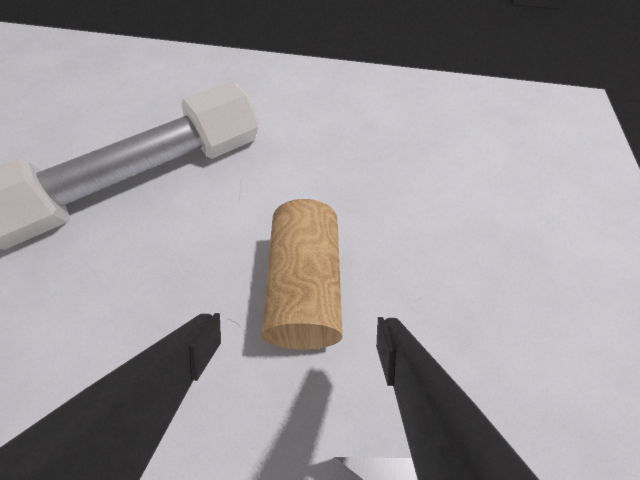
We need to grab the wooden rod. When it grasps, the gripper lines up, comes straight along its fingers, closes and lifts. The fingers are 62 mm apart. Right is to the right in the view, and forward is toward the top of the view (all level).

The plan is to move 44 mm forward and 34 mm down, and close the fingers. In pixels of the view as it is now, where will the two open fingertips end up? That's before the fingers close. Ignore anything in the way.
(248, 271) and (360, 273)

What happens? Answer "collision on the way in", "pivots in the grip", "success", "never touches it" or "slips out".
success
